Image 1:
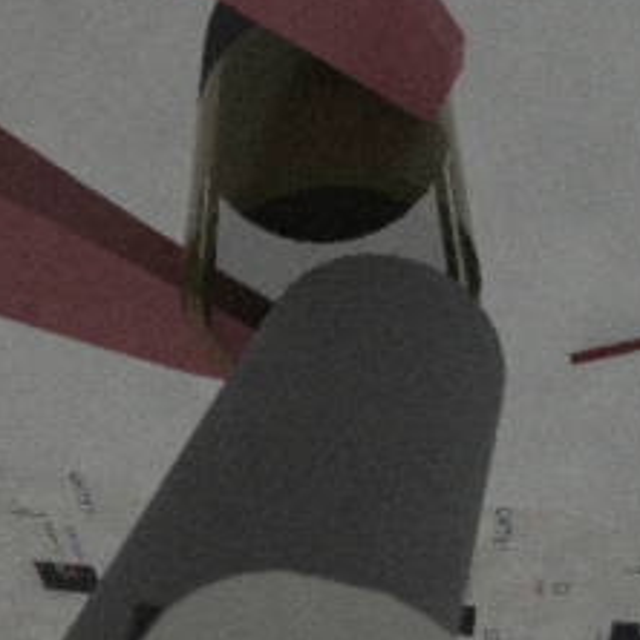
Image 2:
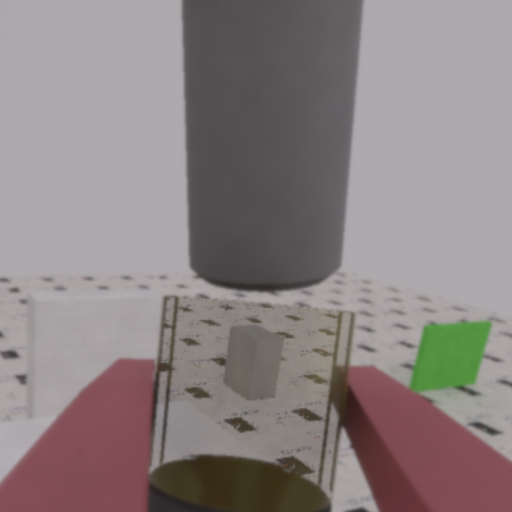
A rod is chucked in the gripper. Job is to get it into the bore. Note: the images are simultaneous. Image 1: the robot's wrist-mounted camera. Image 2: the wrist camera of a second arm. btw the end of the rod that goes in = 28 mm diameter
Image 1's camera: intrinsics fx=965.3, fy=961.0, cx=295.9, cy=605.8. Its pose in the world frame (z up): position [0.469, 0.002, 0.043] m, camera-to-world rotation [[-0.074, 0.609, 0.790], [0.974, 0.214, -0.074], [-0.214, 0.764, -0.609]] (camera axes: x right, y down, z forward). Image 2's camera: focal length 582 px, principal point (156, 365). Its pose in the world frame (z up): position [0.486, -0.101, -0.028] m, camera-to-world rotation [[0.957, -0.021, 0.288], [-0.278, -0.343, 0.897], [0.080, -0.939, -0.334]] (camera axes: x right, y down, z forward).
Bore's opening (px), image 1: (330, 303)
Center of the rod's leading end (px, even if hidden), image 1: (381, 368)
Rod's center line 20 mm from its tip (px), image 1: (343, 464)
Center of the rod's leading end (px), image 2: (263, 272)
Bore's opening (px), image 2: (257, 304)
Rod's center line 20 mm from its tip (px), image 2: (266, 160)
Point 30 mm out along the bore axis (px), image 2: (275, 129)
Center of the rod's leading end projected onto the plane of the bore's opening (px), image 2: (259, 305)
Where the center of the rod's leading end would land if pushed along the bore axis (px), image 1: (379, 331)
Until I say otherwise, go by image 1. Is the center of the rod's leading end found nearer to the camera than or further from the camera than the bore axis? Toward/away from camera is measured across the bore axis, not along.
Further
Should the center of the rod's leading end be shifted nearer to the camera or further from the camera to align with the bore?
Nearer
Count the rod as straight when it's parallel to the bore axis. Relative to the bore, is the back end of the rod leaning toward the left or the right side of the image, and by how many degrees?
Toward the left side, 13 degrees
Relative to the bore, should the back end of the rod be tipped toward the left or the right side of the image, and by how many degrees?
Toward the right side, 13 degrees
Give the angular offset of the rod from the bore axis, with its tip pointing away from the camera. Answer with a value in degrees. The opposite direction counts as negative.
16
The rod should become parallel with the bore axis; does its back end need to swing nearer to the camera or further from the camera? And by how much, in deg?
16 deg further
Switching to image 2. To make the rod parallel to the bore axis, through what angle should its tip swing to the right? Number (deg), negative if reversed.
-5
